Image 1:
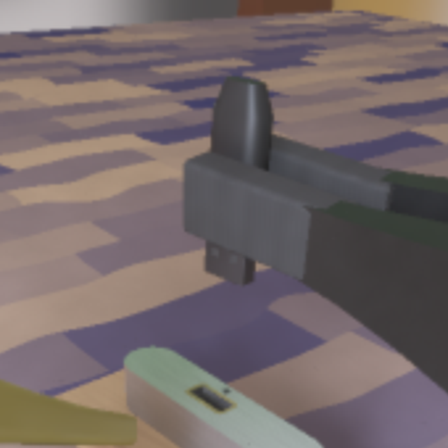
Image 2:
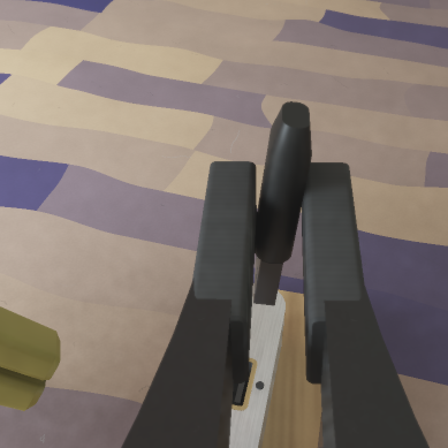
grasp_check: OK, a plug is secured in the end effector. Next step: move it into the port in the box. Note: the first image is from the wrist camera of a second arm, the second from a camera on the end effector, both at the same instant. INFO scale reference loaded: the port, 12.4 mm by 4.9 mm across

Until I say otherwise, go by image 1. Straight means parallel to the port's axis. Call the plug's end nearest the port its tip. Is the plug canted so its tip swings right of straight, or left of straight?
Left

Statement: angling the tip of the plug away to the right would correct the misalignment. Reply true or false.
true

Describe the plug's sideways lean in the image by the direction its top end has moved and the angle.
Right, 3°

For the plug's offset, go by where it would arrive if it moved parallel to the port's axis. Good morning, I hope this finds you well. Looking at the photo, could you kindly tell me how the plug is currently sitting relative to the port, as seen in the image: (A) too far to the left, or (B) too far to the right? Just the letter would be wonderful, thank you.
B

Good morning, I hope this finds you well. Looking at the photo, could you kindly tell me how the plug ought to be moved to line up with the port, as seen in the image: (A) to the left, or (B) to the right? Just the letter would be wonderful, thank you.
A

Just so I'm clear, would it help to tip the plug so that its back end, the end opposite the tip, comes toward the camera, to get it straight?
Yes

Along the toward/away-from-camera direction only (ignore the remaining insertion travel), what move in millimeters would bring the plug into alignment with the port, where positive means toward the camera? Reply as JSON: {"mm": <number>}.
{"mm": 2.7}

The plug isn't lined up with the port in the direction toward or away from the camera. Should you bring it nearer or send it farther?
Nearer

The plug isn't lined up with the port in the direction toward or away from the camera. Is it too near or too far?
Too far

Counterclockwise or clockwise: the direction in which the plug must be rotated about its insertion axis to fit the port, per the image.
clockwise

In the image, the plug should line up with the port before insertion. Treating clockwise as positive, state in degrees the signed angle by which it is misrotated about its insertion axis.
-9°
